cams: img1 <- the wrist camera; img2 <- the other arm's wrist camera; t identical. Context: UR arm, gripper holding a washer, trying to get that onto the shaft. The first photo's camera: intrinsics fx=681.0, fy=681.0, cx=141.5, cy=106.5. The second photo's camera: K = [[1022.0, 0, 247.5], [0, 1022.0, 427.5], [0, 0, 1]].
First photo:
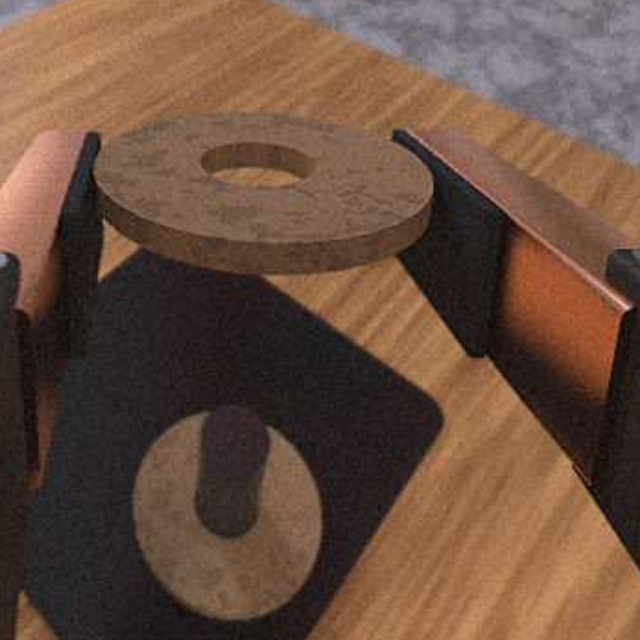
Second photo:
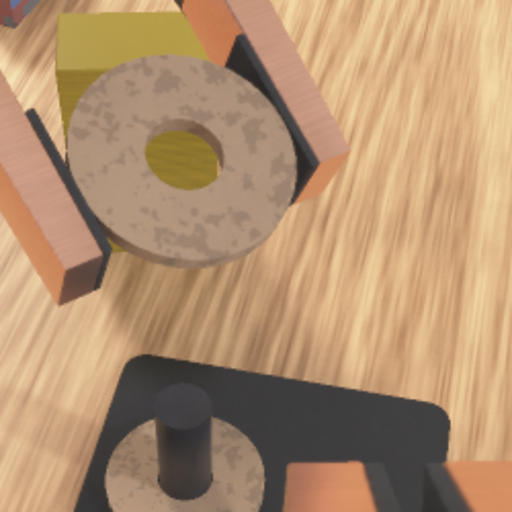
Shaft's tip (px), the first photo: (235, 438)
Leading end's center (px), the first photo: (255, 189)
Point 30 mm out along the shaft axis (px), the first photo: (243, 374)
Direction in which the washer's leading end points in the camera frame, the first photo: [0.02, 0.95, 0.30]
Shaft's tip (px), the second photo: (182, 406)
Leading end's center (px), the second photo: (181, 165)
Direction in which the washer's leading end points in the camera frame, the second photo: [-0.23, 0.29, 0.93]
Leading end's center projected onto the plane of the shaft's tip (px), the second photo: (187, 399)
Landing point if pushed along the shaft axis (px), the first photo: (225, 443)
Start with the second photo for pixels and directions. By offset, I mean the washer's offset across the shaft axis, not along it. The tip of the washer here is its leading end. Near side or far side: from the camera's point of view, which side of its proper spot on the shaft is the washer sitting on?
Far side
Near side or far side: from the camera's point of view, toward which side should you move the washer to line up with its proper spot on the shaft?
Near side
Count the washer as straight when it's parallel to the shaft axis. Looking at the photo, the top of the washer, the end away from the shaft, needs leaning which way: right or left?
left
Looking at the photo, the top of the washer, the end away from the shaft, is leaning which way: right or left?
right
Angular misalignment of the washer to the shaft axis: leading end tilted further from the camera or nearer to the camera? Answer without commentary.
Further
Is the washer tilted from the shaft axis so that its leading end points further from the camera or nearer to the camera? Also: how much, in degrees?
19 deg further
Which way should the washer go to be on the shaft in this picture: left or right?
left
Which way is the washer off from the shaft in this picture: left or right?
right
